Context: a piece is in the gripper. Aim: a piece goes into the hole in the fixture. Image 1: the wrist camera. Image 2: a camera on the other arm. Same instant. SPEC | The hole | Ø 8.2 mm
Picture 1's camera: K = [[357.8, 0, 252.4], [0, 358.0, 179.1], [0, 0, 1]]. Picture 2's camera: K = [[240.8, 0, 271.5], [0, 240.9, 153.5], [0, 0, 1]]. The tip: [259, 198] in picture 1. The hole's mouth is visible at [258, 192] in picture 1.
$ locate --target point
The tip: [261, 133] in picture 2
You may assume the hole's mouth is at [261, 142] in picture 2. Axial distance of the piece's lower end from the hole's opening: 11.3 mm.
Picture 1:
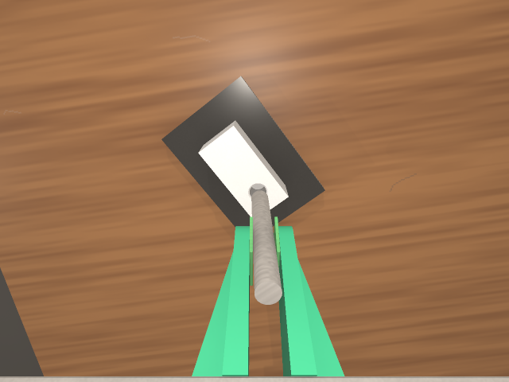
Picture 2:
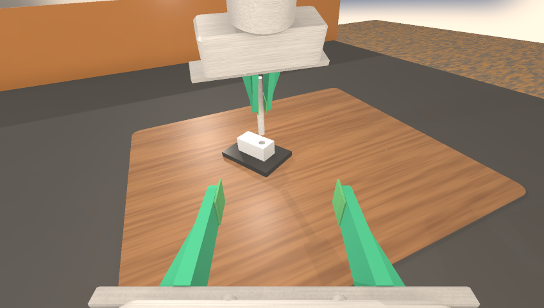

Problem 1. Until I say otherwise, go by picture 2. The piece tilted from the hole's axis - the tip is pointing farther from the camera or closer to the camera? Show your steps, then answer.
If it were straight, the piece would be seen about 59° from end-on
It's seen about 57° from end-on
Its tail end leans 59 - 57 = 2° closer to the camera, so its tip points farther from the camera
=> farther
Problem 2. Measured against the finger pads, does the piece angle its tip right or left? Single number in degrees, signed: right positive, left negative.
-1
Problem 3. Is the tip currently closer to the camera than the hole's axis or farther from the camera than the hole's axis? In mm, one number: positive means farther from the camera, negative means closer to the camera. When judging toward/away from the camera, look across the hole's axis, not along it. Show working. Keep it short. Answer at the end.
Picture 2: tip at [261, 133], hole at [261, 142]
Picture 1: tip at [259, 198], hole at [258, 192]
Let g be the gap along the axis, d the offset away from picture 2's camera, and s the offset to the right in picture 2
s ≈ 0.4 mm
In picture 2 it looks 10.2 mm out along the axis: 0.84 g + 0.54 d = 10.2
In picture 1 it looks 2.5 mm out along the axis: 0.33 g - 0.92 d + 0.21 s = 2.5
Solving: g = 11.2 mm, d = 1.4 mm
=> +1.4
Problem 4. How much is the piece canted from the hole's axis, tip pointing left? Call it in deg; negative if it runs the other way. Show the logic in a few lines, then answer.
Tip at [261, 133]
50 mm back along its center line: [259, 93]
If it were straight, that would be at [258, 92]
The difference has a component of 1.1 px right
At about 0.95 px/mm, that's 1.1 / 0.95 = 1.2 mm
Its tail end leans asin(1.2 / 50) = 1° that way, so its tip points left
=> +1
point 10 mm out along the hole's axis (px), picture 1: [258, 199]
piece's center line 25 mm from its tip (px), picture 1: [262, 223]
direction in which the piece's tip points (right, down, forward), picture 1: [-0.02, -0.33, 0.94]
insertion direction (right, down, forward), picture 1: [0.00, -0.29, 0.96]
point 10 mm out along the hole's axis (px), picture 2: [261, 135]
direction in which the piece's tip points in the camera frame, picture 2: [0.02, 0.79, 0.62]
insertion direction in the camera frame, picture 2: [0.05, 0.81, 0.58]
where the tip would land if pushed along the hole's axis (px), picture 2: [262, 141]
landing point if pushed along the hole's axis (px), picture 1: [259, 190]
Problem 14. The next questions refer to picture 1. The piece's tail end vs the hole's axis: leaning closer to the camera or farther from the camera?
farther
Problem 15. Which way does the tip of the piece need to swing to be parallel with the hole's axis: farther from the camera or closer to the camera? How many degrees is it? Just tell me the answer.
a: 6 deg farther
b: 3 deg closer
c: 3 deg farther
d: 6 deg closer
c
